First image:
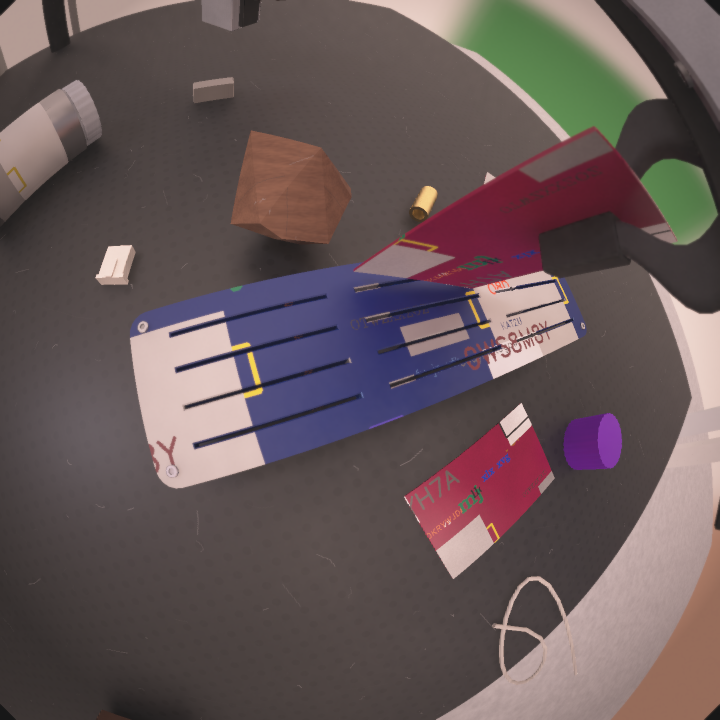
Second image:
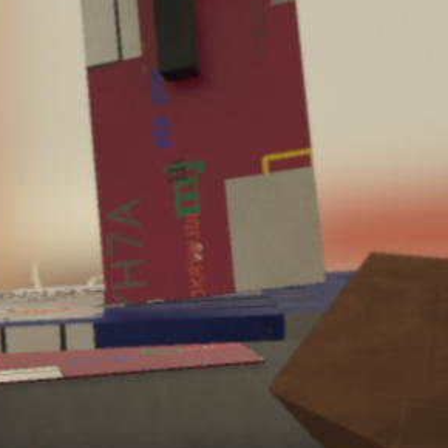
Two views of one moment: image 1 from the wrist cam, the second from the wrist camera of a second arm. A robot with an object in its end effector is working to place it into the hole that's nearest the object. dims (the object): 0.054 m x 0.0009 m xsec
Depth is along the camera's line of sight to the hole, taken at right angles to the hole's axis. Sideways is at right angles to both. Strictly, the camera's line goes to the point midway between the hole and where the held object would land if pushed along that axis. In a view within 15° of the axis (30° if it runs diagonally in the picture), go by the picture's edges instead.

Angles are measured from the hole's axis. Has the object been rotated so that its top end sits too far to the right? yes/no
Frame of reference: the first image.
yes

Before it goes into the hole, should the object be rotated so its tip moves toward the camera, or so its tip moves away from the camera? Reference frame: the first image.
It should be rotated so its tip moves toward the camera.

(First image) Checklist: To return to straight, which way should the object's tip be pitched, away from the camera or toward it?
The tip should be pitched 7° toward the camera.

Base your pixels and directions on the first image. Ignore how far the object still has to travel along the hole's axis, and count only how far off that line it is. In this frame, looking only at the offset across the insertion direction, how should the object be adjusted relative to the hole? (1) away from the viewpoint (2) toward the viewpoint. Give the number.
1

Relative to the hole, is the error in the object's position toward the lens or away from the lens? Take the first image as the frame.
Toward the lens

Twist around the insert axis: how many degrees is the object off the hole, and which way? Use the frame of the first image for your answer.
15°, clockwise

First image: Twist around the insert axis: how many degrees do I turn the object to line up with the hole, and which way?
15°, counterclockwise
